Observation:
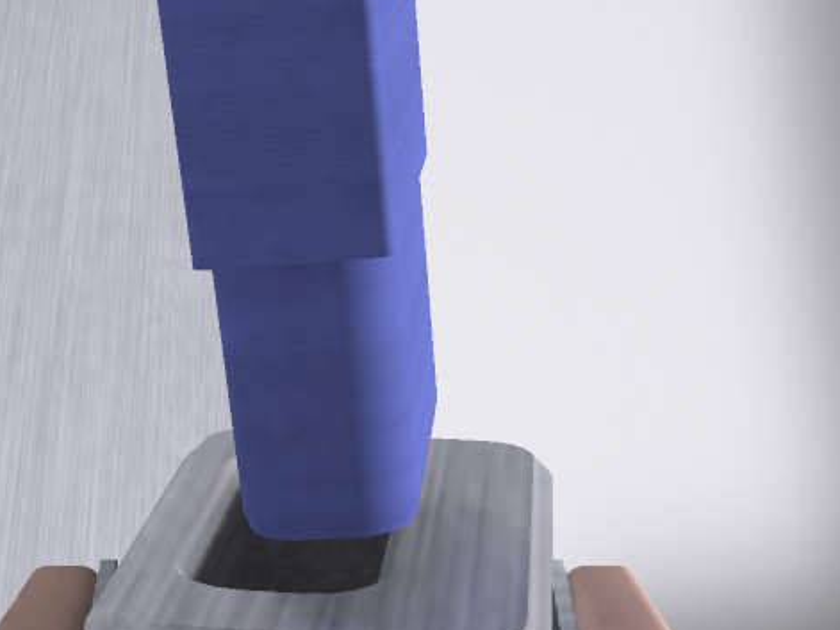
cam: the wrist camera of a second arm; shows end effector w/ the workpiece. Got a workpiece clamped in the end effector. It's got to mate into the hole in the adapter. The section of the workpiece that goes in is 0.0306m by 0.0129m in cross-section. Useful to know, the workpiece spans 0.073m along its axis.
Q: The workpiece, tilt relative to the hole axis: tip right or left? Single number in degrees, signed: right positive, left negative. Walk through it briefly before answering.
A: Tip at (348, 466)
30 mm back along its center line: (307, 71)
If it were straight, that would be at (358, 67)
The difference has a component of 50.6 px left
At about 13.97 px/mm, that's 50.6 / 13.97 = 3.6 mm
Its tail end leans asin(3.6 / 30) = 7° that way, so its tip points right
Answer: 7
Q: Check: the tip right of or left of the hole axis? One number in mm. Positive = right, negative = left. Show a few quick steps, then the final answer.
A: Tip at (348, 466), hole at (301, 513)
Gap along the axis ≈ 4.0 mm
Pushed straight in, it lands at (347, 514)
Its miss has a component of 45.7 px right
Scale that way ≈ 12.64 px/mm
Offset = 45.7 / 12.64 = 3.6 mm
Answer: 3.6
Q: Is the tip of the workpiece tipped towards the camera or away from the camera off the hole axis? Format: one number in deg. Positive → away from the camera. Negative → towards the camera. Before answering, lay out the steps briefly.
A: If it were straight, the workpiece would be seen about 72° from end-on
It's seen about 70° from end-on
Its tail end leans 72 - 70 = 2° towards the camera, so its tip points away from the camera
Answer: 2
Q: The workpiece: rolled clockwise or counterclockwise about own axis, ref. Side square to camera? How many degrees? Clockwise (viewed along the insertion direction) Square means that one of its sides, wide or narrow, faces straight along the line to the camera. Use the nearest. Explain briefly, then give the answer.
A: Across its tip, its midline runs from (271, 470) to (426, 462)
Square to the camera, that would run from (270, 474) to (426, 458)
So it's rolled about 8° clockwise
Answer: 8 degrees clockwise
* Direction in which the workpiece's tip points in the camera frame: [0.10, 0.90, 0.43]
